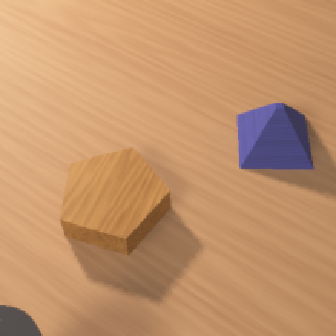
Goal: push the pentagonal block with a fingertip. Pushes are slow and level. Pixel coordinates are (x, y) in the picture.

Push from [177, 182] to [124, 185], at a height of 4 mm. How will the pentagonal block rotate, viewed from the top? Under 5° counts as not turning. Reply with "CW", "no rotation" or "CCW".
CCW
